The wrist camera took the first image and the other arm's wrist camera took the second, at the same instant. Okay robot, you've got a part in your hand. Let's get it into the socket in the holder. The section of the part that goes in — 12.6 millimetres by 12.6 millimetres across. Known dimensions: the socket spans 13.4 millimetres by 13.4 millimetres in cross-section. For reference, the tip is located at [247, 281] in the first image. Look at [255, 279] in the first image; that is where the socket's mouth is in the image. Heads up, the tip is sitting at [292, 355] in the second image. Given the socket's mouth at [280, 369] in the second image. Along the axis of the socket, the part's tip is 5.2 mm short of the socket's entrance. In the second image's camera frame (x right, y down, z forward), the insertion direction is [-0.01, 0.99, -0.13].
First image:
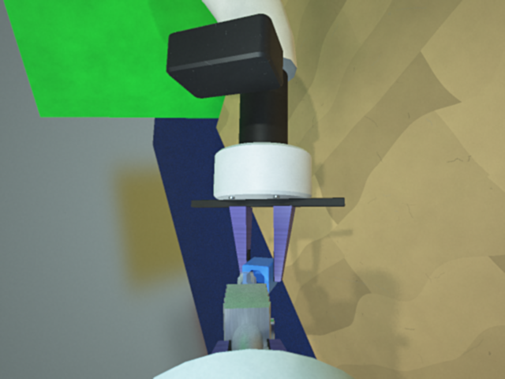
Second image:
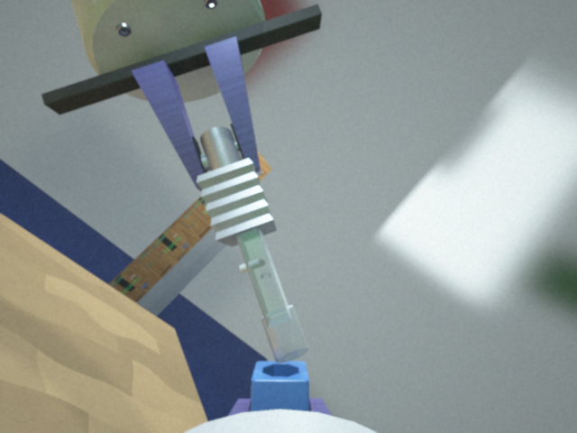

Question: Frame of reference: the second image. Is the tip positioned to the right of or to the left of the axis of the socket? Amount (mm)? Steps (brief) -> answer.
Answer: Tip at [292, 355], socket at [280, 369]
Gap along the axis ≈ 5.2 mm
Pushed straight in, it lands at [292, 370]
Its miss has a component of 11.7 px to the right
Scale that way ≈ 2.68 px/mm
Offset = 11.7 / 2.68 = 4.4 mm
Answer: right, 4.4 mm
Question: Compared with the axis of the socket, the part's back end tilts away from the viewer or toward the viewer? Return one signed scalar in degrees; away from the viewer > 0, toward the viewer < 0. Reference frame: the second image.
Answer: 2
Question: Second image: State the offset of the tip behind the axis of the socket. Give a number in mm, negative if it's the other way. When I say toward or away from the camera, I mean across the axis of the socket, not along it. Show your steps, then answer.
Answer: The second image: tip at [292, 355], socket at [280, 369]
The first image: tip at [247, 281], socket at [255, 279]
Let g be the gap along the axis, d the offset away from the second image's camera, and s the offset to the right in the second image
s ≈ 4.4 mm
In the second image it looks 4.8 mm out along the axis: 0.95 g + 0.32 d - 0.01 s = 4.8
In the first image it looks -3.3 mm across the axis (down is positive): 0.7 d - 0.71 s = -3.3
Solving: g = 5.2 mm, d = -0.3 mm
Answer: -0.3
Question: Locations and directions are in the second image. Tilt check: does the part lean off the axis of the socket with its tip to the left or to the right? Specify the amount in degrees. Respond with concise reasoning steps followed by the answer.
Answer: Tip at [292, 355]
50 mm back along its center line: [248, 230]
If it were straight, that would be at [293, 222]
The difference has a component of 44.5 px to the left
At about 2.52 px/mm, that's 44.5 / 2.52 = 17.7 mm
Its back end leans asin(17.7 / 50) = 21° that way, so its tip points to the right
Answer: right, 21 deg
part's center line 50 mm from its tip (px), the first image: [247, 316]
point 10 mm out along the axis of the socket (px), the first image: [250, 284]
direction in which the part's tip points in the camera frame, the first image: [-0.02, -0.04, 1.00]
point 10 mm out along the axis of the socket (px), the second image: [280, 341]
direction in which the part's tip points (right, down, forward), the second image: [0.34, 0.93, -0.15]
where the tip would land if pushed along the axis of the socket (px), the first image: [249, 278]
